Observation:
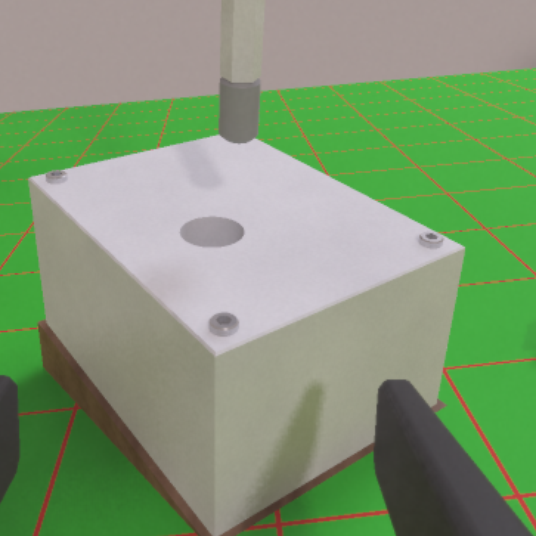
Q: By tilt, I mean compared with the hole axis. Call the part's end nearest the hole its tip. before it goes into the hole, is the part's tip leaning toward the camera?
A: no

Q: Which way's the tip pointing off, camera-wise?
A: Away from the camera.

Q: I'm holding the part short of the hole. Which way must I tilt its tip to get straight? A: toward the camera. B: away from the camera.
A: A

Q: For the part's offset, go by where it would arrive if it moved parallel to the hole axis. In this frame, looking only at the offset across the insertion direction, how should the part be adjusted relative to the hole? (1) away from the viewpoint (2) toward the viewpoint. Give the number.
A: 1

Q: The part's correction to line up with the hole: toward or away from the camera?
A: Away

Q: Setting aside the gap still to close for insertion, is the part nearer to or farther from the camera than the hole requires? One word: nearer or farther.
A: nearer

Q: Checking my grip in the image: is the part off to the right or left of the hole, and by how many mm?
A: Right, 5.4 mm
